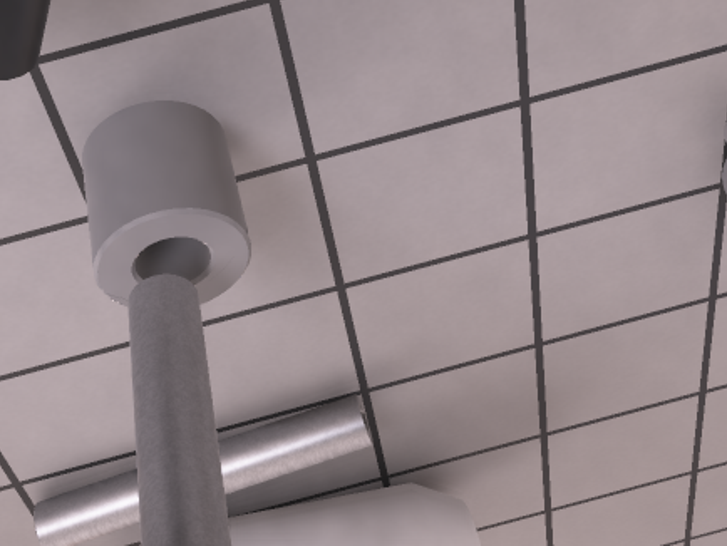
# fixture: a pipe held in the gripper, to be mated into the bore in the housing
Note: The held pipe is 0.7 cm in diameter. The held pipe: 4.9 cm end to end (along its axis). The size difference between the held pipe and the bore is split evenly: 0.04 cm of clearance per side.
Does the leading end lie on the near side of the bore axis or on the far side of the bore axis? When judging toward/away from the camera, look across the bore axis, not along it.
near side
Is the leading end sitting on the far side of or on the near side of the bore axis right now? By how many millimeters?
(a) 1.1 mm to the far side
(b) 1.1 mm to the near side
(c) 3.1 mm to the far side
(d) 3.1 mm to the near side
b
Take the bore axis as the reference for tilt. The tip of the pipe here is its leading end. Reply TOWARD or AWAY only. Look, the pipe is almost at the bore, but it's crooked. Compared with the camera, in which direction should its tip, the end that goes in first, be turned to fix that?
TOWARD
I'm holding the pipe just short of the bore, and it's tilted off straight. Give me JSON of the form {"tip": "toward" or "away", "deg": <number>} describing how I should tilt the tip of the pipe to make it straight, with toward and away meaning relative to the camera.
{"tip": "toward", "deg": 11}
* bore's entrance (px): [173, 264]
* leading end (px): [163, 301]
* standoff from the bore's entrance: 4.9 mm
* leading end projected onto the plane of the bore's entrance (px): [157, 261]
